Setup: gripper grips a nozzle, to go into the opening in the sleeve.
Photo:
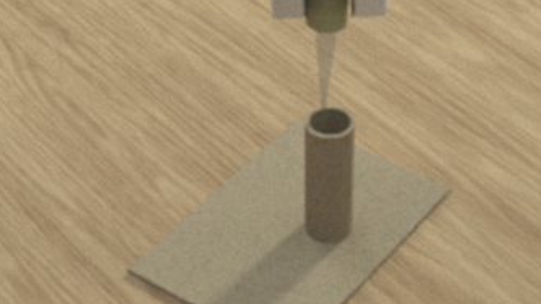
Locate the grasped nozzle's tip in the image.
[323, 107]

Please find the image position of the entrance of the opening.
[329, 121]

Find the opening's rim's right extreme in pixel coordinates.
[351, 121]

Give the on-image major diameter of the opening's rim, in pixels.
43 px

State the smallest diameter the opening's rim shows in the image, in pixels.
27 px

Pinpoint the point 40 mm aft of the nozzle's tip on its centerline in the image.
[326, 21]

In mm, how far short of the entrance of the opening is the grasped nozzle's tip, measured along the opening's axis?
3 mm

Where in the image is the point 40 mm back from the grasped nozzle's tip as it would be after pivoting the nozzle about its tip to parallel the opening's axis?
[324, 27]

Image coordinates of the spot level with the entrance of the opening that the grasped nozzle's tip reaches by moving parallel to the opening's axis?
[323, 113]

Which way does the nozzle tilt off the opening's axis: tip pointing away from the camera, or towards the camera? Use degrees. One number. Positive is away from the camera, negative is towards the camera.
-6

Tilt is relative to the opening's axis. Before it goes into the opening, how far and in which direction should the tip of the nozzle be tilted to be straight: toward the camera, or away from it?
6° away from the camera

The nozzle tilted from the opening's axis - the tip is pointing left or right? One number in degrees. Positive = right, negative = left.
-1

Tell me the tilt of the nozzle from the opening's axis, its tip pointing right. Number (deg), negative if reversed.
-1

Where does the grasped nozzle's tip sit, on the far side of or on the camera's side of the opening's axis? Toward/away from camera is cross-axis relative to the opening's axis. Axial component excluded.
Far side

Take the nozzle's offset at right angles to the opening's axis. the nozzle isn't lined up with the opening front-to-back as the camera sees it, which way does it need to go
forward, toward the camera
